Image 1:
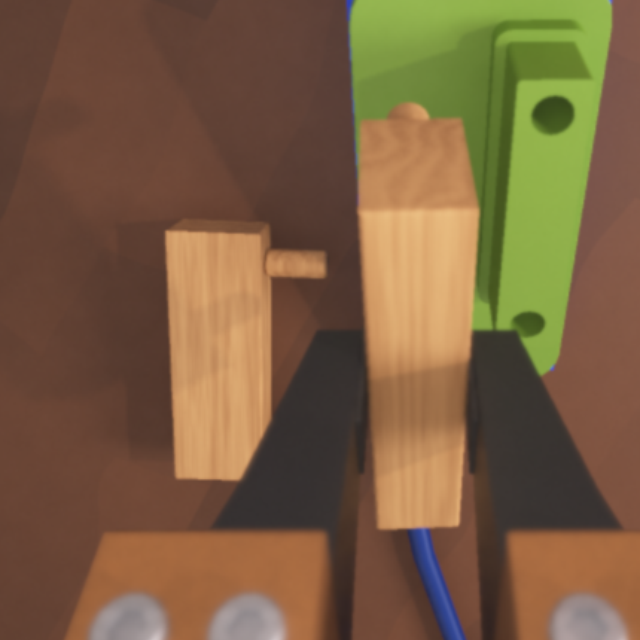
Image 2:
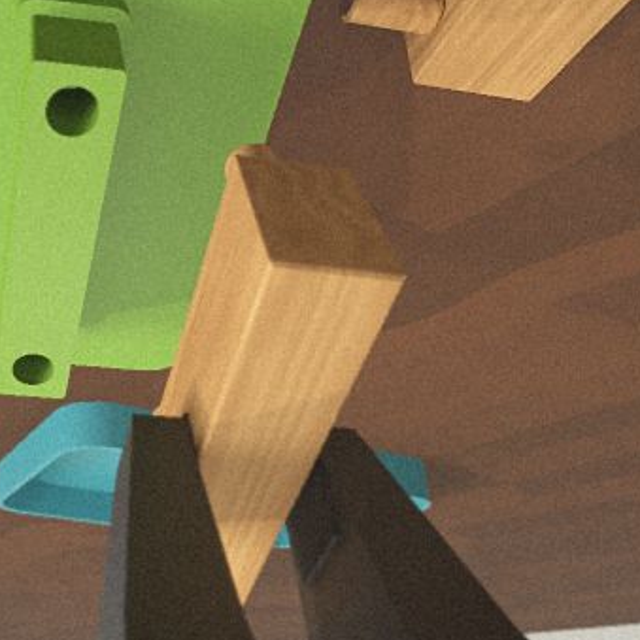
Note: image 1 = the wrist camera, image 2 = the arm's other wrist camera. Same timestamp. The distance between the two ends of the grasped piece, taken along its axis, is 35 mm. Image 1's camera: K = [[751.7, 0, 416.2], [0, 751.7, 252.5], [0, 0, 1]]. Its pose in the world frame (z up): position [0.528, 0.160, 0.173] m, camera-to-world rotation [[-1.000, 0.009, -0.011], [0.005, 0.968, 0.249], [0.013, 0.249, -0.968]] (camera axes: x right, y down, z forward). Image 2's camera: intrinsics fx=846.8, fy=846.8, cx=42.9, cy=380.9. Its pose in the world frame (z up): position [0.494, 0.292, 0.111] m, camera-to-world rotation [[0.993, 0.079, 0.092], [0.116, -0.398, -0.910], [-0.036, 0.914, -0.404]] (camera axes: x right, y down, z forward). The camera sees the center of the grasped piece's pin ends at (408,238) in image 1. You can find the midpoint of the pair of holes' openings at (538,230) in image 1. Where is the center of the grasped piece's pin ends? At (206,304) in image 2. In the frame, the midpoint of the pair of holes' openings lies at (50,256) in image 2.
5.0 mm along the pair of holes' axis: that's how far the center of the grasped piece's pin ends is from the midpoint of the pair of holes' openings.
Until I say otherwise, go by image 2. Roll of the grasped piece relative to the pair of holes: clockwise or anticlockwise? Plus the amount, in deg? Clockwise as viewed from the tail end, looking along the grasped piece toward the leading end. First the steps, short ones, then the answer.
Across its leading end, its midline runs from (185,301) to (226,306)
Matched to the pair of holes, that would run from (185,301) to (226,306)
So it's rolled about 0°
So: 0°
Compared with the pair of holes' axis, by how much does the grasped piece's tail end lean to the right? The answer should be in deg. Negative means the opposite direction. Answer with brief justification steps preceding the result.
Leading end at (206,304)
30 mm back along its center line: (238,459)
If it were straight, that would be at (244,463)
The difference has a component of 6.2 px to the left
At about 8.71 px/mm, that's 6.2 / 8.71 = 0.7 mm
Its tail end leans asin(0.7 / 30) = 1° that way, so its leading end points to the right
So: -1
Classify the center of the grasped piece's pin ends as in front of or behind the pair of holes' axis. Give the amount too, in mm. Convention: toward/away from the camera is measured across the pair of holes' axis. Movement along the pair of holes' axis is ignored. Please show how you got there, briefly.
Image 2: leading end at (206,304), pair of holes at (50,256)
Image 1: leading end at (408,238), pair of holes at (538,230)
Let g be the gap along the axis, d the offset away from image 2's camera, and s the offset to the right in image 2
s ≈ 21.0 mm
In image 2 it looks 7.4 mm out along the axis: 0.57 g + 0.81 d - 0.12 s = 7.4
In image 1 it looks -3.9 mm out along the axis: 0.6 g - 0.8 d + 0.01 s = -3.9
Solving: g = 4.9 mm, d = 8.8 mm
So: behind, 8.8 mm
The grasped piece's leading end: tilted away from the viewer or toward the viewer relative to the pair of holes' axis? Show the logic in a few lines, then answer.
Leading end at (206,304)
30 mm back along its center line: (238,459)
If it were straight, that would be at (244,463)
The difference has a component of 4.6 px toward the viewer
At about 5.56 px/mm, that's 4.6 / 5.56 = 0.8 mm
Its tail end leans asin(0.8 / 30) = 2° that way, so its leading end points away from the viewer
So: away
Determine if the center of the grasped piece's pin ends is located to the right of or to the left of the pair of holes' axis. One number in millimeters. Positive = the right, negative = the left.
21.0
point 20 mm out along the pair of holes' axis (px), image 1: (557,307)
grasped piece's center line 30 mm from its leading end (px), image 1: (416,373)
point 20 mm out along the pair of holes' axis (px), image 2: (53,349)
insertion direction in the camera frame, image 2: [-0.01, -0.69, 0.73]
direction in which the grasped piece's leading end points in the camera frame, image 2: [0.02, -0.67, 0.74]
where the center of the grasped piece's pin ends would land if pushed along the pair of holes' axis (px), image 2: (200,283)
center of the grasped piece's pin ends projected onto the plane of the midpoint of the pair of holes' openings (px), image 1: (408,221)
